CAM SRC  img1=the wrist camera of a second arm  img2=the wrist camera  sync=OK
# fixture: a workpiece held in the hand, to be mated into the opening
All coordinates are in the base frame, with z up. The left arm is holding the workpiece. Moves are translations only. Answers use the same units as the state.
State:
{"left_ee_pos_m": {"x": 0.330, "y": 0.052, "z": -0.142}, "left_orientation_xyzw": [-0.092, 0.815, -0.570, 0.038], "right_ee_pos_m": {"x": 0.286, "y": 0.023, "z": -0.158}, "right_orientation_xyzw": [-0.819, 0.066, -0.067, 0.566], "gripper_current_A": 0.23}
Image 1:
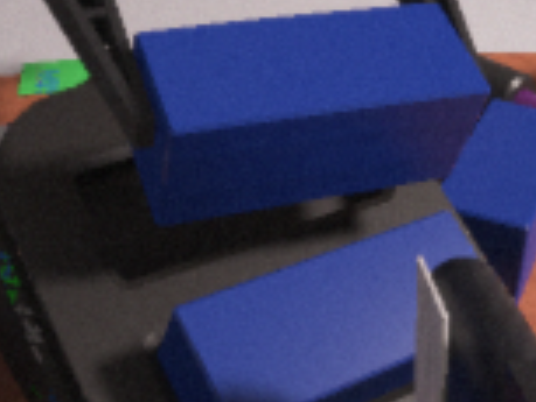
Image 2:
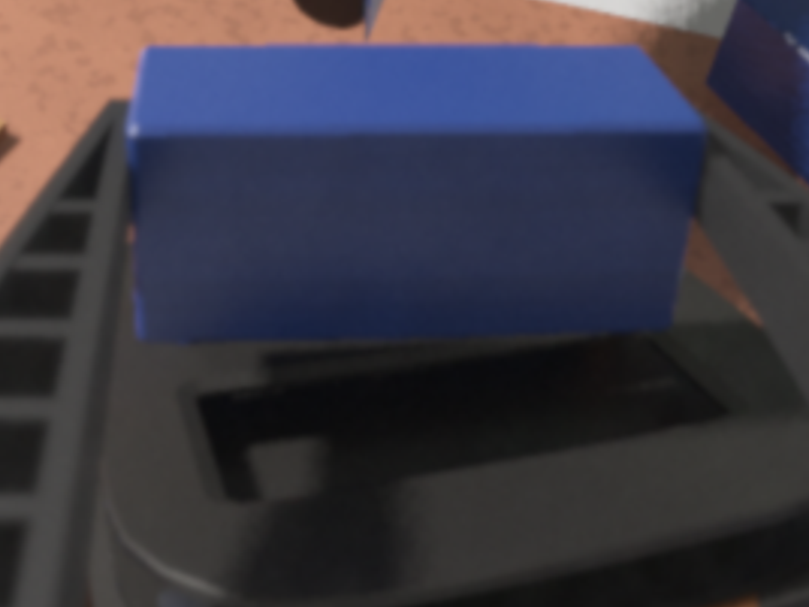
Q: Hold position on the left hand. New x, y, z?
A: {"x": 0.330, "y": 0.052, "z": -0.142}
